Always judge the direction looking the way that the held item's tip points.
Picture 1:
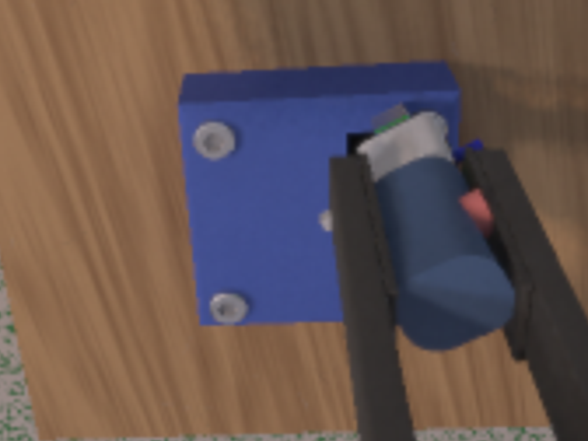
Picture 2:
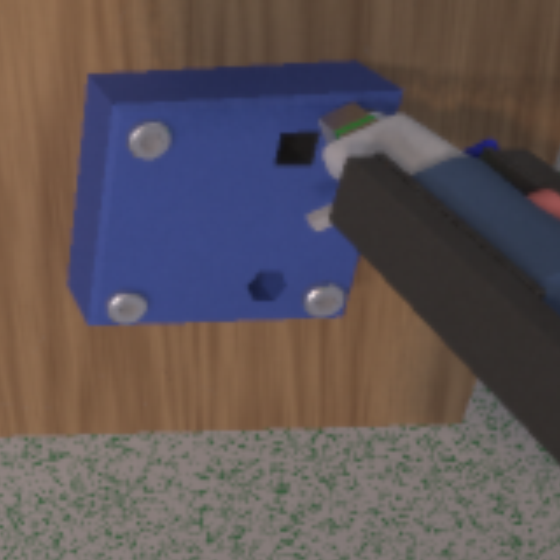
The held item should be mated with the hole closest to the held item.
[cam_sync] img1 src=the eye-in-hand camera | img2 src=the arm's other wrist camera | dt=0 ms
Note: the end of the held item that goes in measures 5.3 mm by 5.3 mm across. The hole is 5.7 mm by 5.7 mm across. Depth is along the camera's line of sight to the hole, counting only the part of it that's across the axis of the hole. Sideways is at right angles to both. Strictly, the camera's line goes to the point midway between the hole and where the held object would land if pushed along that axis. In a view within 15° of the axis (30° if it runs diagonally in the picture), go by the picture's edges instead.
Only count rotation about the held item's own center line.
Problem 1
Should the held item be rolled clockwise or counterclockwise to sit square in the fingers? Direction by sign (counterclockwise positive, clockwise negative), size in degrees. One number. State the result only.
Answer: -27.5
